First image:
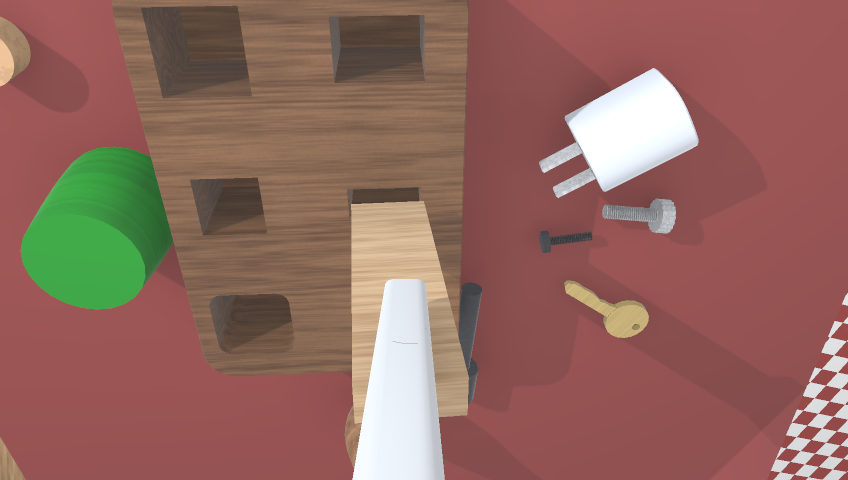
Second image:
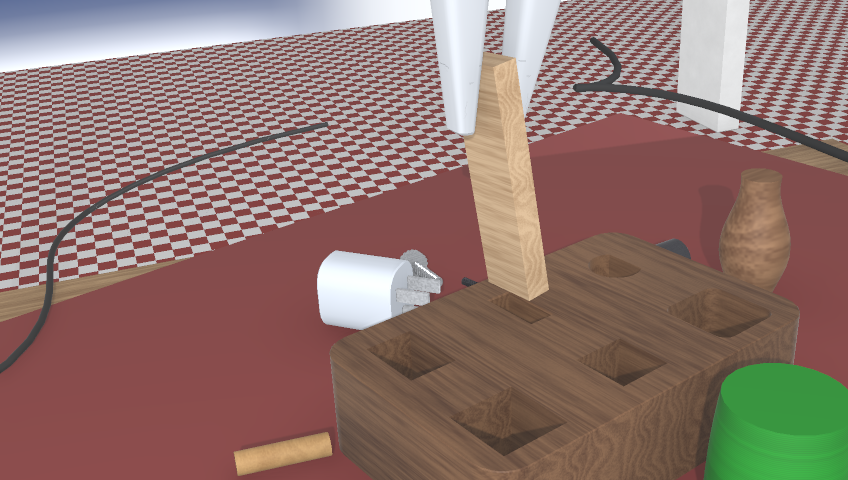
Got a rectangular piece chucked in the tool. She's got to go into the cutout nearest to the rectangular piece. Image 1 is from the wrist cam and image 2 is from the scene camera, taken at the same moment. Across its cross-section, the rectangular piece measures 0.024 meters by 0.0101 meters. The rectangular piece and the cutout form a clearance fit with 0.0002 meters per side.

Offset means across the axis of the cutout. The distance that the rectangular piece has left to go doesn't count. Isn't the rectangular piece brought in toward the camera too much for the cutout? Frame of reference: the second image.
No
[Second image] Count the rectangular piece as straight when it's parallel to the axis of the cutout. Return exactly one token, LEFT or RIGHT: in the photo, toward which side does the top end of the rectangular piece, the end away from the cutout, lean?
LEFT
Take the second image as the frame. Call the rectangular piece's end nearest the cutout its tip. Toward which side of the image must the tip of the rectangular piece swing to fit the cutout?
Left
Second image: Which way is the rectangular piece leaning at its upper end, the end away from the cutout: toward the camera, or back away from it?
Toward the camera
